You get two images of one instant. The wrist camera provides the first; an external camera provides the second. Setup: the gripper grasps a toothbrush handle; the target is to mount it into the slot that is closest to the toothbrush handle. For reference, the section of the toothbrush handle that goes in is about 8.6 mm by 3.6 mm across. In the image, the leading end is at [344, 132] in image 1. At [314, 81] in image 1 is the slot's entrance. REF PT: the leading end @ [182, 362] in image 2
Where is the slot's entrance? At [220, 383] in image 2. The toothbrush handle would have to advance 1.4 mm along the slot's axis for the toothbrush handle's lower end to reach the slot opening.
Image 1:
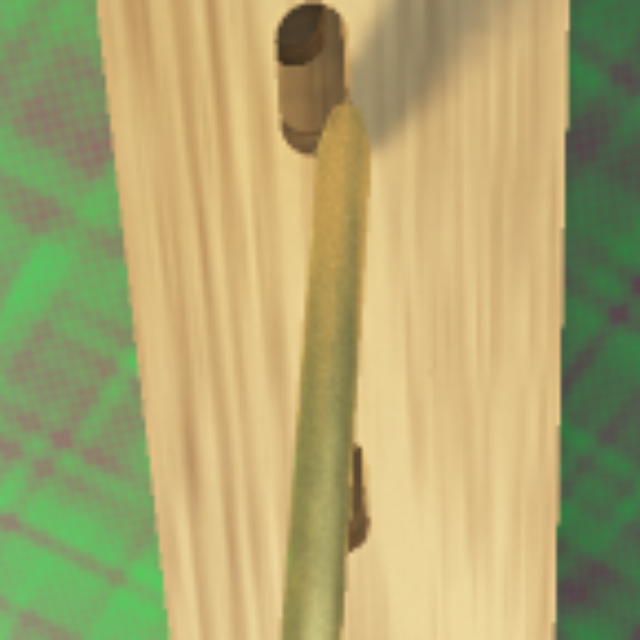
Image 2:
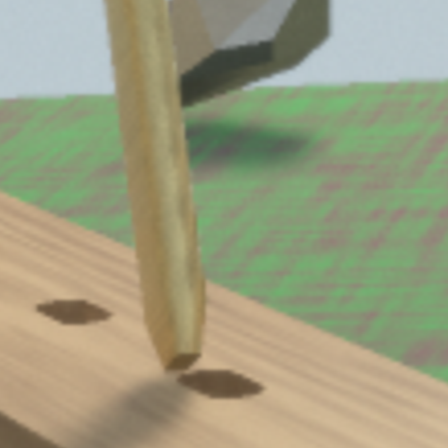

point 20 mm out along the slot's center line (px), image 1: [342, 191]
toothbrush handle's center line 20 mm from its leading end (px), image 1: [327, 388]
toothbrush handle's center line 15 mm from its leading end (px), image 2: [158, 179]
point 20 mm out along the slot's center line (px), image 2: [198, 127]
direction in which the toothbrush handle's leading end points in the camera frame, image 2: [0.12, 0.96, -0.26]
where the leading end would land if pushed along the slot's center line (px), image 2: [183, 379]
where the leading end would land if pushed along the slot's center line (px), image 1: [342, 125]

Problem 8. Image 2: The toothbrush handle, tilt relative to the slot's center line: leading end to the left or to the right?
right

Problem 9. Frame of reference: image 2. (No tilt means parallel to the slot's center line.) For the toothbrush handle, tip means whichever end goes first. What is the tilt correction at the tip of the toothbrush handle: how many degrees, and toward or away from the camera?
30.4° away from the camera

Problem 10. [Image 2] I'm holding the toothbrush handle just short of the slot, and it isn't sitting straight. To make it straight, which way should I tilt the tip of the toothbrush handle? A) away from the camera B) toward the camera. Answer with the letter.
A

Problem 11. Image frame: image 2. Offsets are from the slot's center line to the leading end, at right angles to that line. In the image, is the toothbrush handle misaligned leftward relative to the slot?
Yes

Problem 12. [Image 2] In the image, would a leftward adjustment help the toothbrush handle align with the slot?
No

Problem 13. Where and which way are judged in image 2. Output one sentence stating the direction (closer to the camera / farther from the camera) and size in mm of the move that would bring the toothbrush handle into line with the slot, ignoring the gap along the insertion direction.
Move it 2.1 mm closer to the camera.

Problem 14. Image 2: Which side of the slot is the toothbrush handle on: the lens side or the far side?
the far side

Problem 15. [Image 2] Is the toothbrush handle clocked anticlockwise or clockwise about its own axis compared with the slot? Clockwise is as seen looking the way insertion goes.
clockwise
